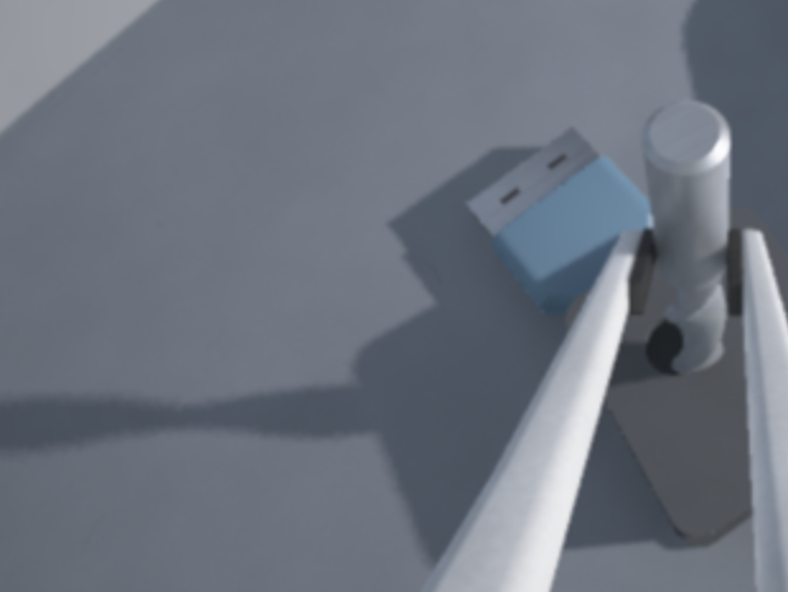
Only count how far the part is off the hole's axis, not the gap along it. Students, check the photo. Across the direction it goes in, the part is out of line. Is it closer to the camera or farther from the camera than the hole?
Closer
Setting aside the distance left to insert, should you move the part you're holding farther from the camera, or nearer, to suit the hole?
Farther
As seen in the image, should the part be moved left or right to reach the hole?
Left
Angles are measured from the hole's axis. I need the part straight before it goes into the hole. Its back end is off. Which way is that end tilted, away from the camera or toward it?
Away from the camera.
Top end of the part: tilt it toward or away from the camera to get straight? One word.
toward
